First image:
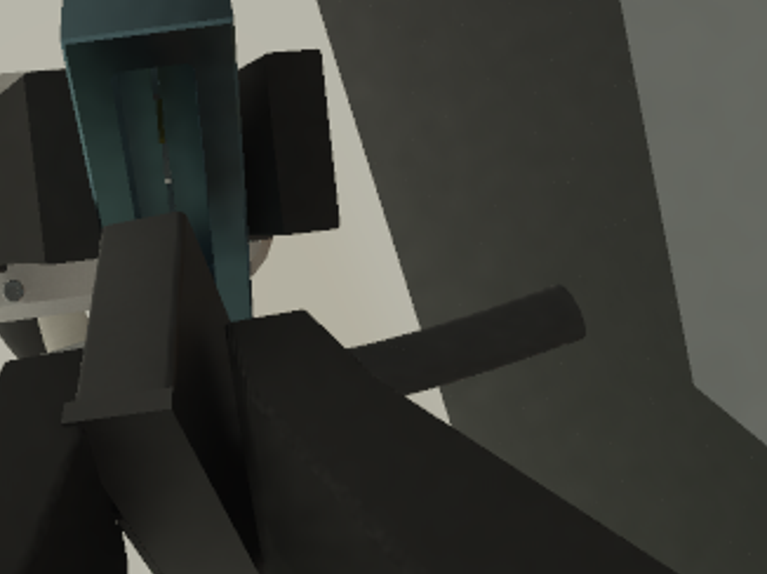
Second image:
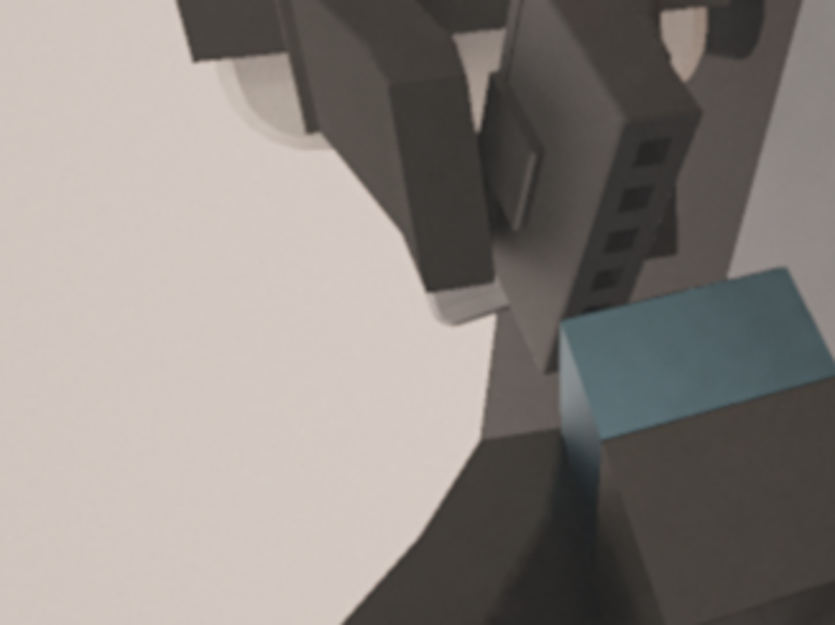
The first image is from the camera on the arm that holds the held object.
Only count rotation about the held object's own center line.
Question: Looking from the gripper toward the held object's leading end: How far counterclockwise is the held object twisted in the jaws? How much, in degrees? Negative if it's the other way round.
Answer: 12

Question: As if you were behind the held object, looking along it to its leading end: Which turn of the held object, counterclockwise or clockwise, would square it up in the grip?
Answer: clockwise

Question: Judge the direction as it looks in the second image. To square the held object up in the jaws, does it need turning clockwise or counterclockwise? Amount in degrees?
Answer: 12° counterclockwise

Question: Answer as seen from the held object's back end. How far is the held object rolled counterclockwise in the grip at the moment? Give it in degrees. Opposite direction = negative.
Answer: 12
